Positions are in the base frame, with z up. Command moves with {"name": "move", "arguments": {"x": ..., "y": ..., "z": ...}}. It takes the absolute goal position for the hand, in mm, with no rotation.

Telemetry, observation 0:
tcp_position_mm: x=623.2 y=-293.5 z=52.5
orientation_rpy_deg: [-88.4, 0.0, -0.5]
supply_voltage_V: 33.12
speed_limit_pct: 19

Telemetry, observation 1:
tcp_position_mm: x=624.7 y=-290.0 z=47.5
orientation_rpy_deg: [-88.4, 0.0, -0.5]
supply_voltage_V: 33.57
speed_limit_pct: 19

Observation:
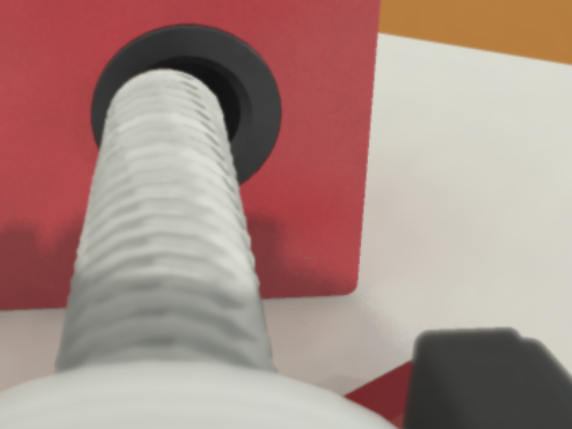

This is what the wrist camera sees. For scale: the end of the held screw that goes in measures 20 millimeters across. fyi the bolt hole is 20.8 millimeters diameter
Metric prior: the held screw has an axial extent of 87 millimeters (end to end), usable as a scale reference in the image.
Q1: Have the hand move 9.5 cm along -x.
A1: {"name": "move", "arguments": {"x": 529.7, "y": -290.0, "z": 47.5}}
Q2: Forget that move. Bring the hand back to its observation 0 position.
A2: {"name": "move", "arguments": {"x": 623.2, "y": -293.5, "z": 52.5}}
